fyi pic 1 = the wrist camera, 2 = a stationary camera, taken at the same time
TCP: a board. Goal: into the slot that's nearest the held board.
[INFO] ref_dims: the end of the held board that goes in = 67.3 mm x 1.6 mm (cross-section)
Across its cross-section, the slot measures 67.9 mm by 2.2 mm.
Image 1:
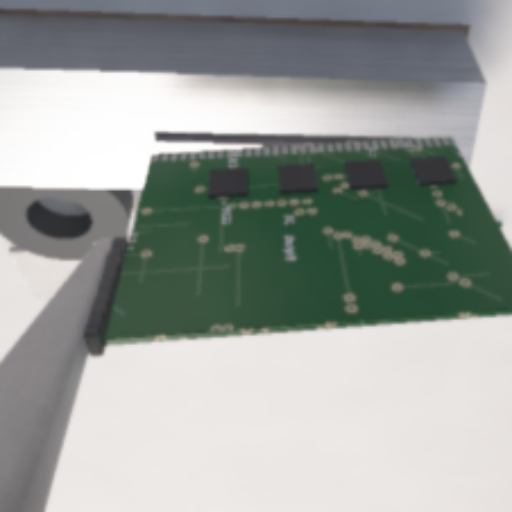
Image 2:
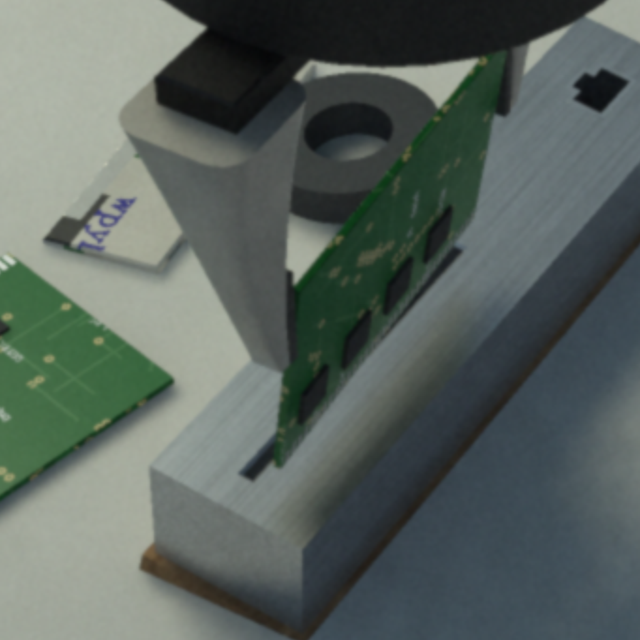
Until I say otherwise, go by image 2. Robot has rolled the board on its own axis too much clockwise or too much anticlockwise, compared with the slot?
anticlockwise
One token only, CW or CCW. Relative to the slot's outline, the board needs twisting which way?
CW
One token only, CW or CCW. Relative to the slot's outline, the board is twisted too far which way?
CCW
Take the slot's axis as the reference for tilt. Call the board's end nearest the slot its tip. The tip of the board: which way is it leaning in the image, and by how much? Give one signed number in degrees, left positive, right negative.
4°
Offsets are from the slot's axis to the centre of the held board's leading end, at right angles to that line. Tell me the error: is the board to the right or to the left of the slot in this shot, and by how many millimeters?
To the right, 3.4 millimeters
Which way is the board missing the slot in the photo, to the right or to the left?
It's missing it to the right.
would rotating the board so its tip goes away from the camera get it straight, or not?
no
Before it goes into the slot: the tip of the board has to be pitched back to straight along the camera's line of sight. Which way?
Toward the lens
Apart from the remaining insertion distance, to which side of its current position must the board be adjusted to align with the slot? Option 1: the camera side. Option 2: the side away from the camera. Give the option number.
2
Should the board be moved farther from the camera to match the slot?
Yes
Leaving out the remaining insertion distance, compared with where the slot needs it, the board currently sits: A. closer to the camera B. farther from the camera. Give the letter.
A
